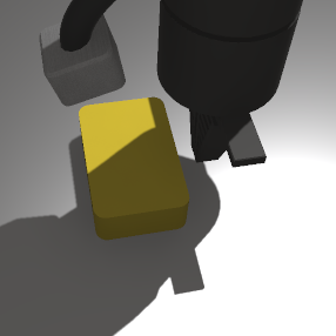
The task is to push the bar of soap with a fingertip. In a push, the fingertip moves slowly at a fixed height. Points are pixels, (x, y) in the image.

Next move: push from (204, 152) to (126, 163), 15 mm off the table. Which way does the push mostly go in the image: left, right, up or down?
left

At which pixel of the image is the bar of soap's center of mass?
(131, 165)

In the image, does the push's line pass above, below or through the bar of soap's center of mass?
Through it

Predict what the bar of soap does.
It slides along with almost no turn.
